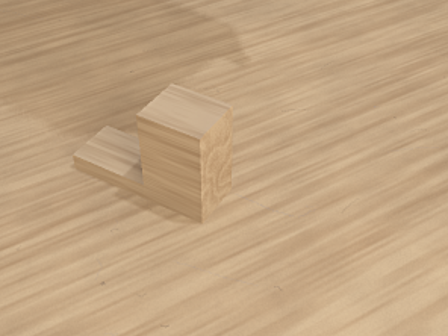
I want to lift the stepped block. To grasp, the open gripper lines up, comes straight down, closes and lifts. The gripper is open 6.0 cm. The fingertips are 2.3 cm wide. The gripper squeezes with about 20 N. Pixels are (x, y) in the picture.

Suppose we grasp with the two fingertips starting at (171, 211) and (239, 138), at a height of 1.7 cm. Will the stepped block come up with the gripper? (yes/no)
yes
